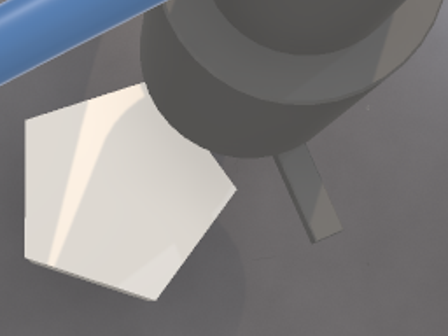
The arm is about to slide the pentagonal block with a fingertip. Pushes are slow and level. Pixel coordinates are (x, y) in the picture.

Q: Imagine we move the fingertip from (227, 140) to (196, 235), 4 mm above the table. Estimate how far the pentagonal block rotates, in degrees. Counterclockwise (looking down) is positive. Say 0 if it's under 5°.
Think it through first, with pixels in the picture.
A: In the picture, it goes mostly down.
The center of mass is at (118, 196). Projected to the push's height, it's at (117, 200).
The push's line passes right of the center of mass.
Pushing down, right of the center of mass, turns it clockwise.
Answer: -28
